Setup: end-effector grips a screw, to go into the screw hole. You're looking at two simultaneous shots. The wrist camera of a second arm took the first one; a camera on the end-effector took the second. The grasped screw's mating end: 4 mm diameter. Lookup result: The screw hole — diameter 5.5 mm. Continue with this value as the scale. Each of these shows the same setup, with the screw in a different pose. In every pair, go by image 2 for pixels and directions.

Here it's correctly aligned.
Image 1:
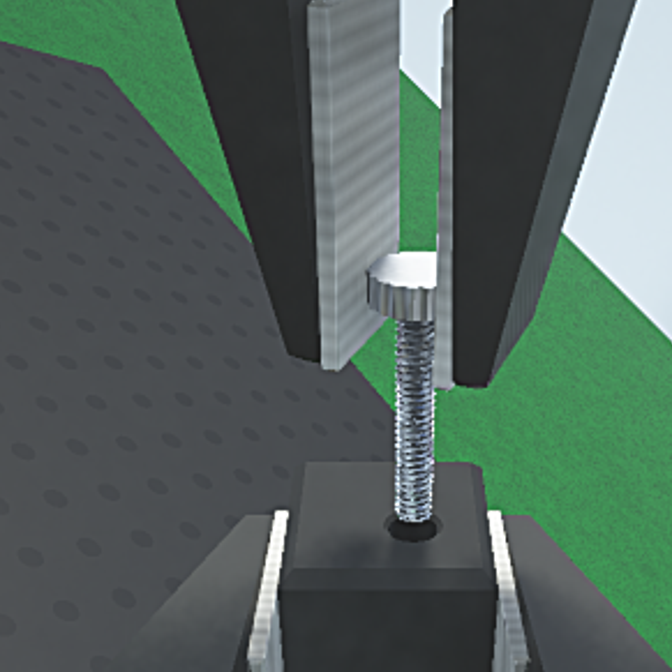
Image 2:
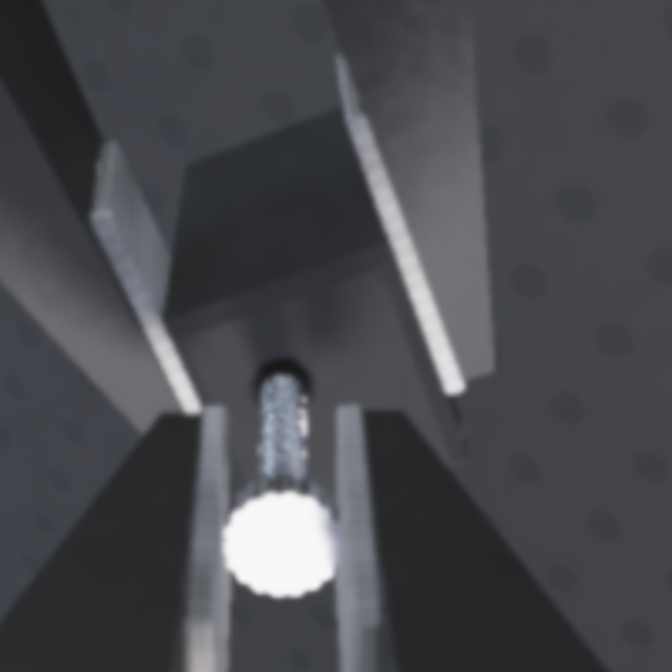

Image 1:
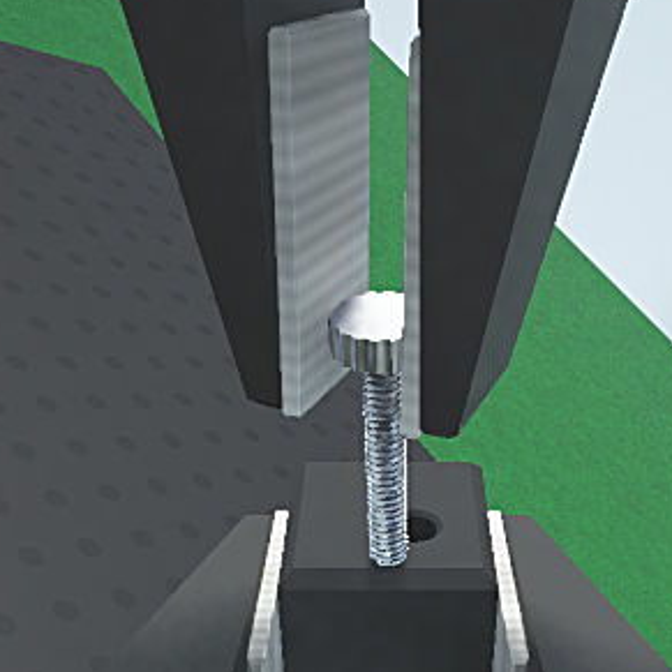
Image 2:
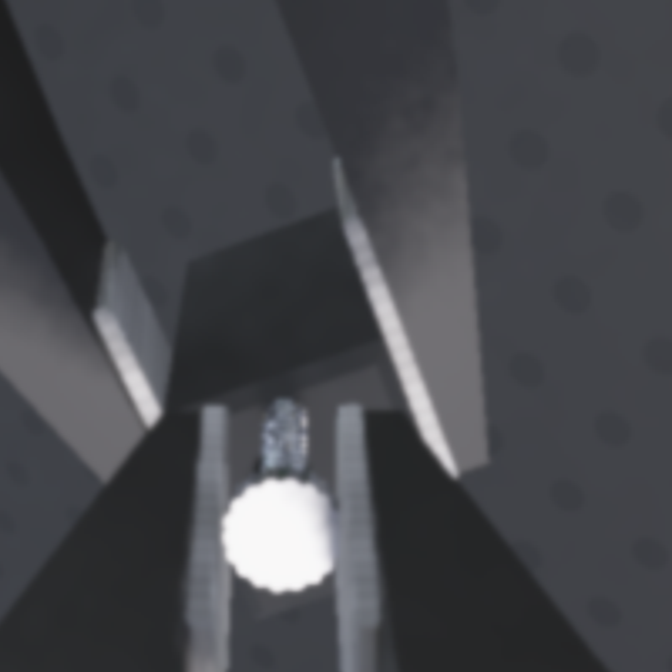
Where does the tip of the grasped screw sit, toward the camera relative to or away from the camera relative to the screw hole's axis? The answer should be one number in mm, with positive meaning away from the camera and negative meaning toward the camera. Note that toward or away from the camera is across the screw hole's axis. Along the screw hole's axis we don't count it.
-6.7

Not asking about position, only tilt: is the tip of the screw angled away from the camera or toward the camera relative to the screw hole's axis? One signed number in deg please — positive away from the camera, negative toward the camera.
4

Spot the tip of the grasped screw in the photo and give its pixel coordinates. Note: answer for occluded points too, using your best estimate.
(284, 416)

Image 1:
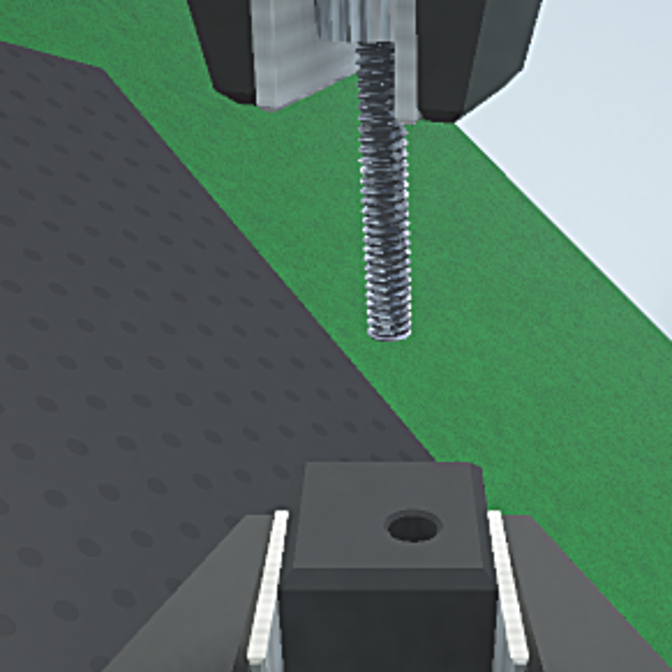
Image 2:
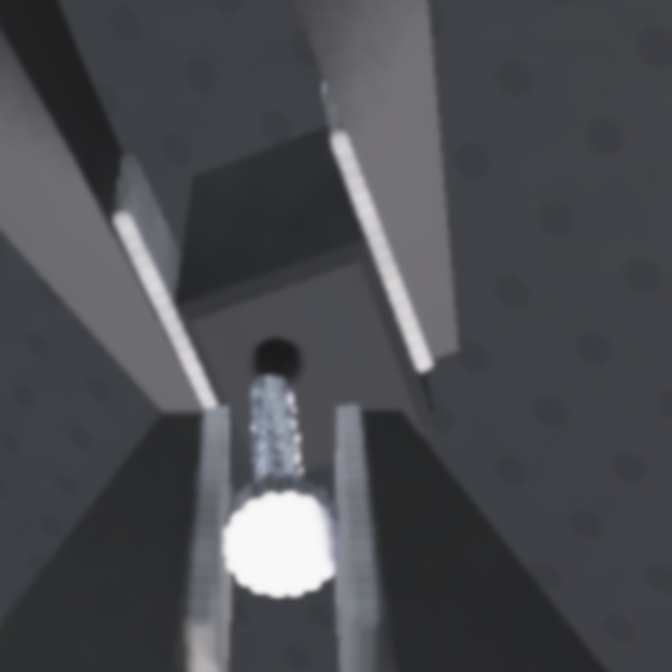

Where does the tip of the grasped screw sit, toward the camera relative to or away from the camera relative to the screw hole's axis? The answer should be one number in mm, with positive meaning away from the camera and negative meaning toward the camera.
-8.7

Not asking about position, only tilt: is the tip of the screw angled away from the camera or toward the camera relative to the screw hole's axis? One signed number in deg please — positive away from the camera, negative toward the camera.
-1

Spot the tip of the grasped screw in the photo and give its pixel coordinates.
(271, 393)
